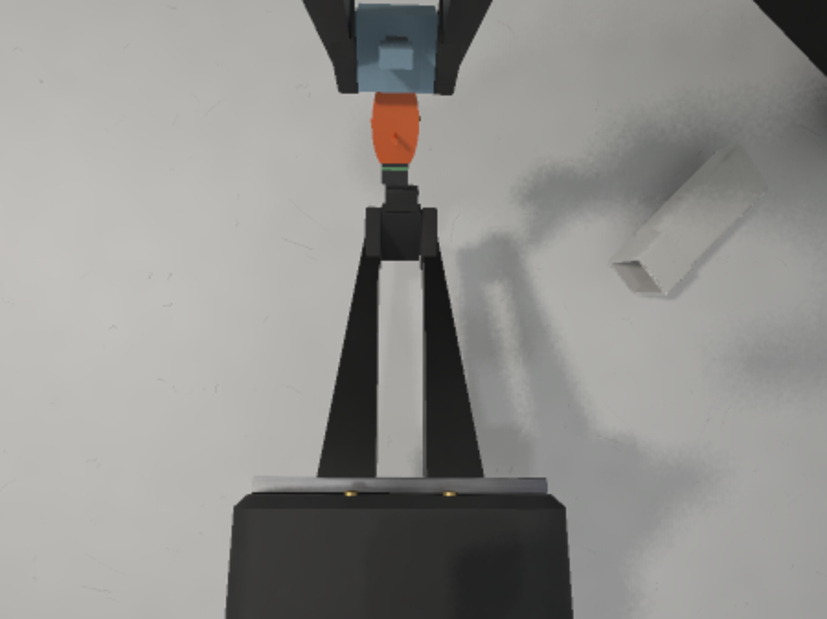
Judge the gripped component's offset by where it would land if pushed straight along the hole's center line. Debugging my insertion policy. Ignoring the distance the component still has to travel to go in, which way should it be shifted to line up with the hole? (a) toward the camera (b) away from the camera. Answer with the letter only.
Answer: b

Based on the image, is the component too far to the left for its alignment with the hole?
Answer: Yes
